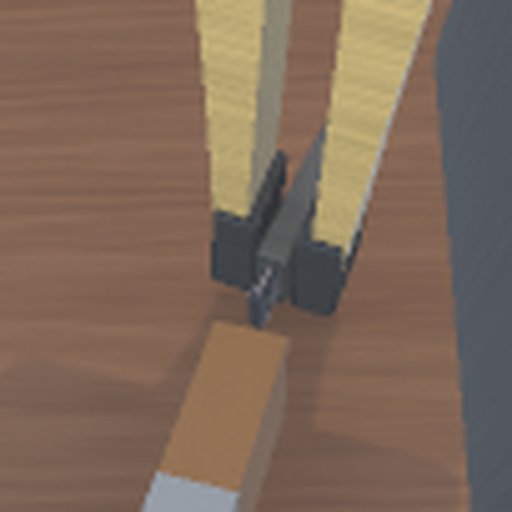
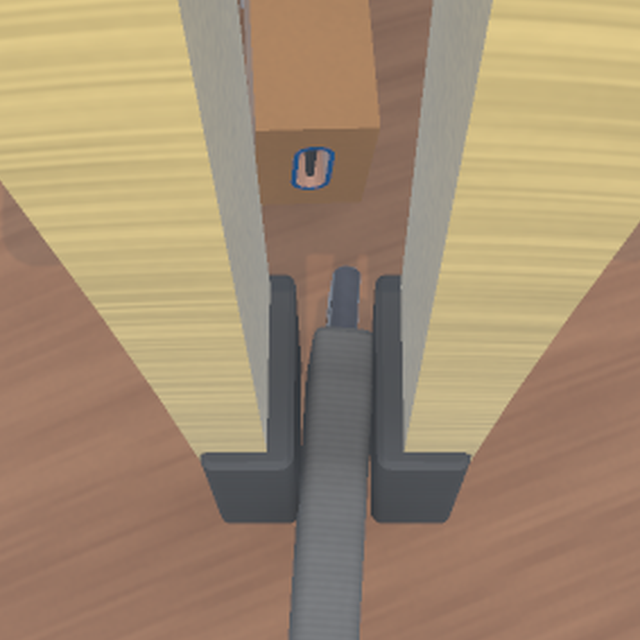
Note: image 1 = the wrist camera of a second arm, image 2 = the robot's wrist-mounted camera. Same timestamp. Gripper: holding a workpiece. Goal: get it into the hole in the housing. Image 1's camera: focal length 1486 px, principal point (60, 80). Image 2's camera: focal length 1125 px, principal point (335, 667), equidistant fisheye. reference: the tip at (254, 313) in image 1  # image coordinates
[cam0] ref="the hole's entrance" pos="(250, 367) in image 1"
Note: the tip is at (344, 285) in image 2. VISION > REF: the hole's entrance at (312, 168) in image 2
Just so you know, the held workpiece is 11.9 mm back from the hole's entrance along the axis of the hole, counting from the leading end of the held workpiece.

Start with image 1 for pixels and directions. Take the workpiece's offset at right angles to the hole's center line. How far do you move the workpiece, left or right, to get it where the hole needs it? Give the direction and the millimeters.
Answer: 2.1 mm right
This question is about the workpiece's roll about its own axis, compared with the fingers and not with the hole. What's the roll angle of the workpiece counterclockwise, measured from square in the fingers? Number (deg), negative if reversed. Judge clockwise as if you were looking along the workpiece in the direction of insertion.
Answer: -5
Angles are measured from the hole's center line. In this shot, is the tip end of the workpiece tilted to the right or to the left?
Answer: It's tilted to the left.
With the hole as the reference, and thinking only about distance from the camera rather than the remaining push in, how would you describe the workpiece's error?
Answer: Further from the camera than the target
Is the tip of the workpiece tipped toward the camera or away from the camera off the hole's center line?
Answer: Away
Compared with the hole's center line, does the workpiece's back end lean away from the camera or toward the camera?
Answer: Toward
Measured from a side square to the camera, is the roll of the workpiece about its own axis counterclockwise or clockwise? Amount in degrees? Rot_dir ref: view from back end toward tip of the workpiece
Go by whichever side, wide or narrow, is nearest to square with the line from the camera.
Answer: Unclear from this view: somewhere between 45 deg clockwise and 12 deg clockwise. A closer look or another angle would help.
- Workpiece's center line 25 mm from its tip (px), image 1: (310, 201)
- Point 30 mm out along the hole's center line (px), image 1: (295, 235)
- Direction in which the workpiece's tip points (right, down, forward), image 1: [-0.45, 0.65, -0.61]
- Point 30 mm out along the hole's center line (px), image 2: (332, 471)
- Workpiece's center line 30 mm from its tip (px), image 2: (324, 596)
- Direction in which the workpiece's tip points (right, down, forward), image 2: [0.06, -0.99, 0.14]
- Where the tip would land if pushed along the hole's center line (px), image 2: (335, 172)
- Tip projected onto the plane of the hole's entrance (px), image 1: (235, 368)
